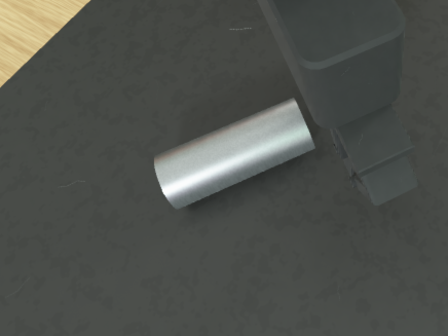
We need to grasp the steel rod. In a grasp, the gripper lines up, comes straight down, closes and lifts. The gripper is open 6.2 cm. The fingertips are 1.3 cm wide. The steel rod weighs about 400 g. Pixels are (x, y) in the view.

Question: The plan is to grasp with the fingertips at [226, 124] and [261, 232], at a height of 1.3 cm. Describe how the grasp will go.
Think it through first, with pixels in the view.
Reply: Way in: clear.
The fingers overlap it by 1.6 cm from their tips.
Width at the pads: 2.9 cm
Once gripped, the pads press on it head-on.
Weight: about 400 g
Center of mass: [237, 151], 0.2 cm horizontally from the middle of where it's gripped
The pads can hold that.
Answer: It's held firmly, and lifts cleanly.
